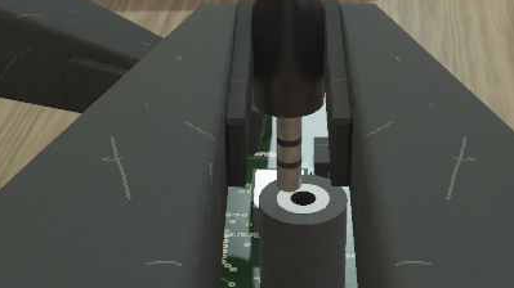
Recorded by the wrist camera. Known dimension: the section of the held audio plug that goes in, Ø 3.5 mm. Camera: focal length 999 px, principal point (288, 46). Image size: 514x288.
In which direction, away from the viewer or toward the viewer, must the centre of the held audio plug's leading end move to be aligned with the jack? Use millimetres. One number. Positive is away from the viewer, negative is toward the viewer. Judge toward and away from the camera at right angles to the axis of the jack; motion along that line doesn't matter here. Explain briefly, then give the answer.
Tip at (289, 187), jack at (303, 198)
Gap along the axis ≈ 2.9 mm
Pushed straight in, it lands at (289, 205)
Its miss has a component of 6.6 px toward the viewer
Scale that way ≈ 4.0 px/mm
Offset = 6.6 / 4.0 = 1.6 mm
Final answer: +1.6
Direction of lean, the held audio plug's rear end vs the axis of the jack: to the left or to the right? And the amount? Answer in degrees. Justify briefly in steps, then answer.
Tip at (289, 187)
20 mm back along its center line: (288, 60)
If it were straight, that would be at (289, 59)
The difference has a component of 0.4 px to the left
At about 7.61 px/mm, that's 0.4 / 7.61 = 0.1 mm
Its rear end leans asin(0.1 / 20) = 0° that way
Final answer: 0°
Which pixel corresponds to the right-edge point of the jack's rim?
(316, 198)
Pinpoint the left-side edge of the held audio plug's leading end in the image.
(280, 187)
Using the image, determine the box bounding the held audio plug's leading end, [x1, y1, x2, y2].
[280, 182, 297, 192]
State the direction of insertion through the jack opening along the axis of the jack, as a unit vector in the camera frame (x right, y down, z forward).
[0.00, 0.90, 0.43]
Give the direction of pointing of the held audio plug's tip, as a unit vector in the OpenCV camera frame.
[0.00, 0.90, 0.44]
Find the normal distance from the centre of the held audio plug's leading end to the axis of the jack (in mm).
2.6
